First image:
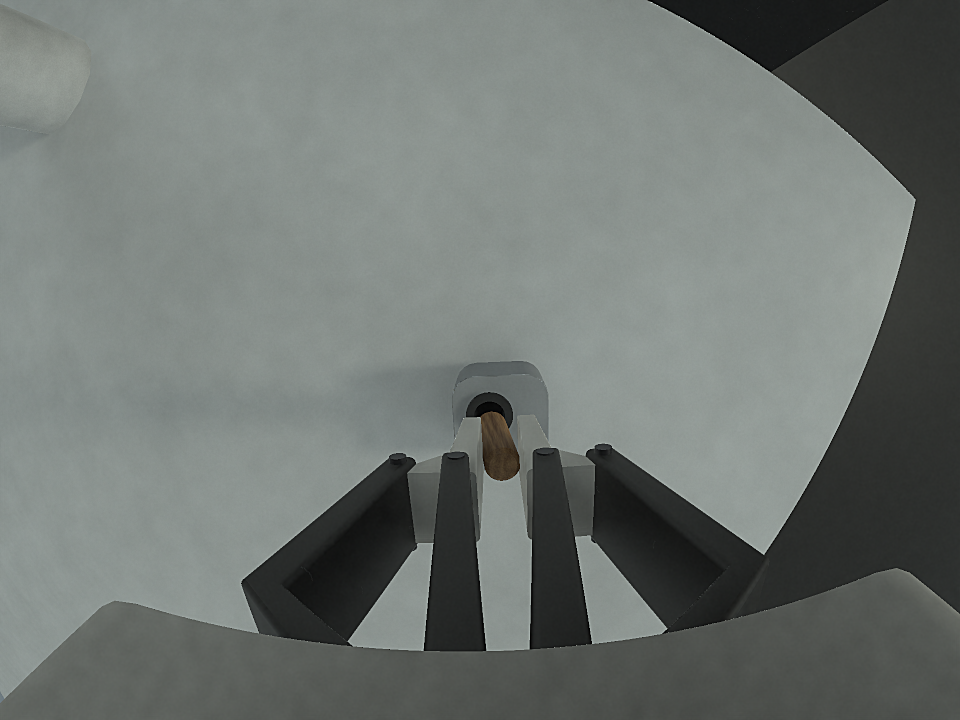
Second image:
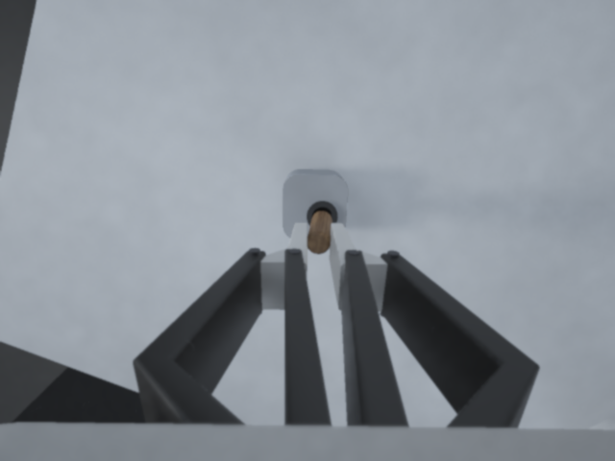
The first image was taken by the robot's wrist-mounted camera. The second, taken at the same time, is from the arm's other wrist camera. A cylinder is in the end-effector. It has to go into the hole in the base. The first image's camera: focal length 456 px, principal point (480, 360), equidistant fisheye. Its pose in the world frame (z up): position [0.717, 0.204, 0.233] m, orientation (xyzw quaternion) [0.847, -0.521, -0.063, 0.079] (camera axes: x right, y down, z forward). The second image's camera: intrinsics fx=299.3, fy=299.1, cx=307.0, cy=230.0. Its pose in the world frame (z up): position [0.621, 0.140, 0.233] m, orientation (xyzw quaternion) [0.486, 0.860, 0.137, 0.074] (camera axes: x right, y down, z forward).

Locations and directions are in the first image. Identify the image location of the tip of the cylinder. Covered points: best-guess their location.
(491, 424)
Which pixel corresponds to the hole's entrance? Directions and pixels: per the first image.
(489, 416)
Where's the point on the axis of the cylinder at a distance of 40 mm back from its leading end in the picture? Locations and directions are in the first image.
(502, 463)
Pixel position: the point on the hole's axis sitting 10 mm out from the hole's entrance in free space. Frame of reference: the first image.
(489, 424)
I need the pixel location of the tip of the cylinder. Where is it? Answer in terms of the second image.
(322, 220)
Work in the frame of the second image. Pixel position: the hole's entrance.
(322, 216)
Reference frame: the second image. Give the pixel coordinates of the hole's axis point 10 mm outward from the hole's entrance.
(323, 221)
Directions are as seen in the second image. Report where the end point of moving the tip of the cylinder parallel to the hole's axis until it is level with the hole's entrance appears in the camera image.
(321, 216)
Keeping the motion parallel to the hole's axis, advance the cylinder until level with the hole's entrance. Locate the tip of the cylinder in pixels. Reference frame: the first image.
(491, 417)
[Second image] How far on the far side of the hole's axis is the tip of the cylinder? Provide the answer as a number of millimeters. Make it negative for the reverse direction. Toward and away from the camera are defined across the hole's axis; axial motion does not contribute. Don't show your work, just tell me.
-0.7
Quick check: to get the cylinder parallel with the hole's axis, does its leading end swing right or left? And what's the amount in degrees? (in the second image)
left, 5.5 deg
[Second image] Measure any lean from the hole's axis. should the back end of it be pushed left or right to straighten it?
right
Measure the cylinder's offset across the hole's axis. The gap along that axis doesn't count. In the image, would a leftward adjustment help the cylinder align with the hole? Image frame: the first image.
Yes
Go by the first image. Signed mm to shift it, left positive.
0.7 mm
